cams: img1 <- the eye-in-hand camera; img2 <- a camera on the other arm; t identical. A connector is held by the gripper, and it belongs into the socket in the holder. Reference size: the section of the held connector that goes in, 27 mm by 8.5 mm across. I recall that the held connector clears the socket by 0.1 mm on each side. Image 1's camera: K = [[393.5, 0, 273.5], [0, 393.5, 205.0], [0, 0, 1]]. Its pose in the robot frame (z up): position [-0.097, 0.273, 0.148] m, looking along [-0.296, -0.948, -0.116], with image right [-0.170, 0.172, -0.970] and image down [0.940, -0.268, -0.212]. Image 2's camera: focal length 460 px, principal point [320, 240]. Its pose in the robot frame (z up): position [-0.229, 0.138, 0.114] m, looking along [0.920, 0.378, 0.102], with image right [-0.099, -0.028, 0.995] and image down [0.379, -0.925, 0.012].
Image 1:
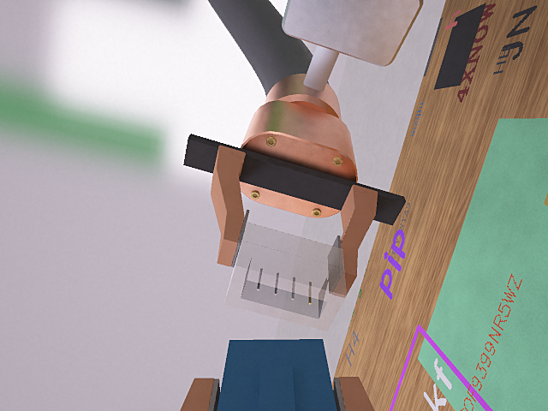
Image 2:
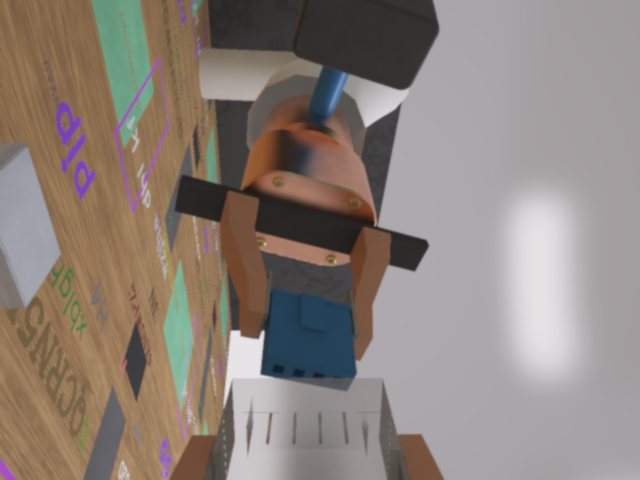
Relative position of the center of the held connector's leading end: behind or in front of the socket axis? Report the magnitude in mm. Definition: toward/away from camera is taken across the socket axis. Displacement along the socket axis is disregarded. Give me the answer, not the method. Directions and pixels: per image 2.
2.2 mm behind
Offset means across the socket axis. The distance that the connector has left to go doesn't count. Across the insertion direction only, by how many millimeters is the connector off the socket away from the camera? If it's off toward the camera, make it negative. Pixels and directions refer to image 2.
+2.2 mm
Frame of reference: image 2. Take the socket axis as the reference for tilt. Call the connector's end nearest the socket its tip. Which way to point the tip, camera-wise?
Toward the camera.
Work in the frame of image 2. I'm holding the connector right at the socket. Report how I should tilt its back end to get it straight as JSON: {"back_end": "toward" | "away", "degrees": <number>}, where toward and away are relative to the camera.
{"back_end": "away", "degrees": 17}
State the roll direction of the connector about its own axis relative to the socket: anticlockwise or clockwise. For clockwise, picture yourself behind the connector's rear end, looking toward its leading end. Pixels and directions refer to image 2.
Anticlockwise
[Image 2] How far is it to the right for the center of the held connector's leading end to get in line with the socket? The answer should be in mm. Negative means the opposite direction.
-0.3
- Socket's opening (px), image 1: [283, 300]
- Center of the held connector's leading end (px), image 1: [276, 351]
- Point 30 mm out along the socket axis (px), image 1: [275, 383]
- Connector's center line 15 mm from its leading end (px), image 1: [276, 388]
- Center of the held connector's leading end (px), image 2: [308, 375]
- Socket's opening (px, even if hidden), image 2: [307, 409]
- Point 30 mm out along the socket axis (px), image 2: [307, 347]
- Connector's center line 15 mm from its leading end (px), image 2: [308, 336]
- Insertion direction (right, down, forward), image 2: [0.02, 0.30, -0.95]
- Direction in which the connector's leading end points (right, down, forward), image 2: [0.03, 0.56, -0.83]
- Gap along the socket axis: 18.4 mm
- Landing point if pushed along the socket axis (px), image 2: [308, 417]
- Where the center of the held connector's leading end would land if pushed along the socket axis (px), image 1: [281, 304]
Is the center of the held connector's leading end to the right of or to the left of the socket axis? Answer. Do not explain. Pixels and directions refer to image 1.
Left
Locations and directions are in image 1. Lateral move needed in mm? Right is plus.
0.7 mm
